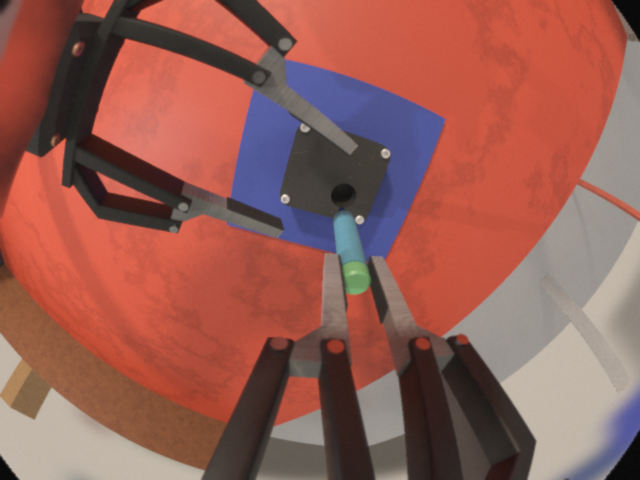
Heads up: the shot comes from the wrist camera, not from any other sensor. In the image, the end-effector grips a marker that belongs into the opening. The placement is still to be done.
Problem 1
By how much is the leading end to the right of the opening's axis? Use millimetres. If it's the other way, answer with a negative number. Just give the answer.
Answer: -4.4
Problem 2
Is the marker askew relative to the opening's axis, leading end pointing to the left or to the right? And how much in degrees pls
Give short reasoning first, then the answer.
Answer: Leading end at [341, 207]
50 mm back along its center line: [347, 241]
If it were straight, that would be at [349, 239]
The difference has a component of 2.2 px to the left
At about 1.78 px/mm, that's 2.2 / 1.78 = 1.2 mm
Its tail end leans asin(1.2 / 50) = 1° that way, so its leading end points to the right
So: 1° right
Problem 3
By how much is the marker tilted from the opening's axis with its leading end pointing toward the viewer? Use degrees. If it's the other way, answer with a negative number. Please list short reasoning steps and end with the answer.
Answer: Leading end at [341, 207]
50 mm back along its center line: [347, 241]
If it were straight, that would be at [349, 239]
The difference has a component of 1.4 px away from the viewer
At about 1.54 px/mm, that's 1.4 / 1.54 = 0.9 mm
Its tail end leans asin(0.9 / 50) = 1° that way, so its leading end points toward the viewer
So: 1
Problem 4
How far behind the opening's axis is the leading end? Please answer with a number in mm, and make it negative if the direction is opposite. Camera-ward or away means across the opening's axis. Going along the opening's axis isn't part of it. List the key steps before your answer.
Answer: Leading end at [341, 207], opening at [343, 195]
Gap along the axis ≈ 7.4 mm
Pushed straight in, it lands at [340, 203]
Its miss has a component of 6.4 px away from the viewer
Scale that way ≈ 1.21 px/mm
Offset = 6.4 / 1.21 = 5.3 mm
So: 5.3
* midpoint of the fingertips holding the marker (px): [353, 263]
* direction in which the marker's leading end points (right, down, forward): [0.03, -0.49, 0.87]
